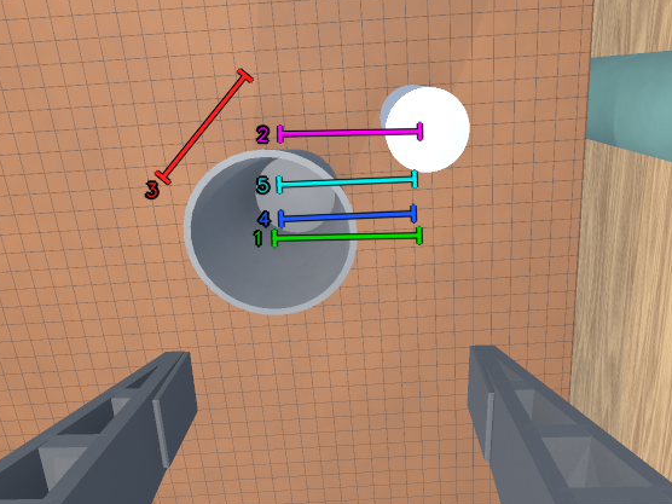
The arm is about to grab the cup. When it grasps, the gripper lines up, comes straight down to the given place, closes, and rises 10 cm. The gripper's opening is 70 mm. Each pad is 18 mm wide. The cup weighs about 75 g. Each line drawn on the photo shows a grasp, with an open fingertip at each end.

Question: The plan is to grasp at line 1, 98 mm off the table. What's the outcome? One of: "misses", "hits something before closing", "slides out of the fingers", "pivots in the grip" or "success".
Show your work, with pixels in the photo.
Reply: Open fingertips: [274, 238] and [419, 235]
Way in: clear.
Between the pads: nothing. They close 3 mm short of it.
Answer: misses
